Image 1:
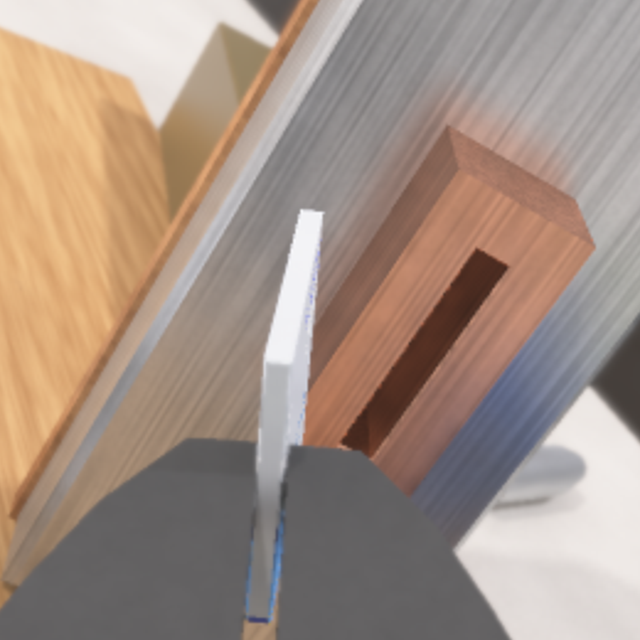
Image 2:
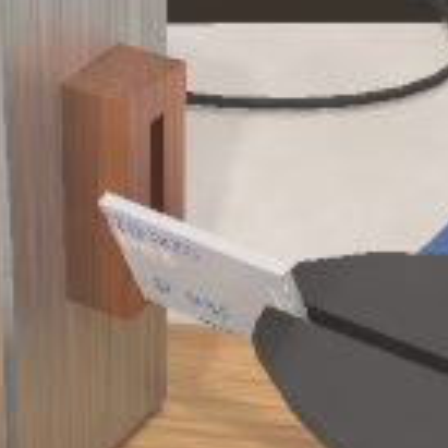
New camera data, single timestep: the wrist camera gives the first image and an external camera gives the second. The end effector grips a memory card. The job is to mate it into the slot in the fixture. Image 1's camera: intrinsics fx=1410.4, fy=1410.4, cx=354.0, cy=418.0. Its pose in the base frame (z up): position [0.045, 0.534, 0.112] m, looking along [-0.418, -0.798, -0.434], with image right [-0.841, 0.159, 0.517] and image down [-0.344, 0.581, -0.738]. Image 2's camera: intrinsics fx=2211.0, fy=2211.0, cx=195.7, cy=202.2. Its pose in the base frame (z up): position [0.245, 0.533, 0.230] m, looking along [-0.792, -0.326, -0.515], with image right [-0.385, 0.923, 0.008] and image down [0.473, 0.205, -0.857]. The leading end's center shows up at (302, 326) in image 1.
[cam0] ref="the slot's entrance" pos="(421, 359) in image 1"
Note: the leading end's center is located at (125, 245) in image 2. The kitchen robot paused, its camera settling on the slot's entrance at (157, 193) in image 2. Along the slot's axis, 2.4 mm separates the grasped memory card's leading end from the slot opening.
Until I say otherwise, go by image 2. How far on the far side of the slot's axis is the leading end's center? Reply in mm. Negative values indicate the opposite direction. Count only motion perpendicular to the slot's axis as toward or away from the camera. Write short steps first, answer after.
Image 2: leading end at (125, 245), slot at (157, 193)
Image 1: leading end at (302, 326), slot at (421, 359)
Let g be the gap along the axis, d the offset away from image 2's camera, and s the offset downward in image 2
s ≈ 9.0 mm
In image 2 it looks -2.2 mm out along the axis: 0.89 g + 0.46 d - 0.01 s = -2.2
In image 1 it looks -4.9 mm out along the axis: 0.49 g + 0.84 d + 0.21 s = -4.9
Solving: g = 2.6 mm, d = -9.6 mm
=> -9.6

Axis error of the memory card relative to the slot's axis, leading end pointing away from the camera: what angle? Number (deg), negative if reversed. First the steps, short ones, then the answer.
Leading end at (125, 245)
20 mm back along its center line: (234, 290)
If it were straight, that would be at (242, 285)
The difference has a component of 5.0 px toward the camera
At about 2.89 px/mm, that's 5.0 / 2.89 = 1.7 mm
Its rear end leans asin(1.7 / 20) = 5° that way, so its leading end points away from the camera
=> 5

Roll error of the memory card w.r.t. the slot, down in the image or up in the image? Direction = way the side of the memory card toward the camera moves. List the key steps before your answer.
Across its leading end, its midline runs from (121, 251) to (129, 240)
Matched to the slot, that would run from (120, 248) to (129, 242)
So it's rolled about 26° down in the image
=> down

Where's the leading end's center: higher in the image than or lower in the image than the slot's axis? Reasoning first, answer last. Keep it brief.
Leading end at (125, 245), slot at (157, 193)
Gap along the axis ≈ 2.4 mm
Pushed straight in, it lands at (111, 241)
Its miss has a component of 60.0 px down in the image
Scale that way ≈ 6.69 px/mm
Offset = 60.0 / 6.69 = 9.0 mm
=> lower
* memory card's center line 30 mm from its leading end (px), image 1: (269, 486)
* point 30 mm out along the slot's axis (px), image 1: (448, 537)
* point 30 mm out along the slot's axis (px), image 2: (332, 248)
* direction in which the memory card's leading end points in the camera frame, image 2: [-0.80, -0.31, 0.51]
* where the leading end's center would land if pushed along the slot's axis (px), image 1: (302, 315)

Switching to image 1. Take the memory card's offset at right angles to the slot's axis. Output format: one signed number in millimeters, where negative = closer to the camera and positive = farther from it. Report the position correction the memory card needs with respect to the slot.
6.1

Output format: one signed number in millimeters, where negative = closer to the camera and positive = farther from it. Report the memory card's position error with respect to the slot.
-6.1
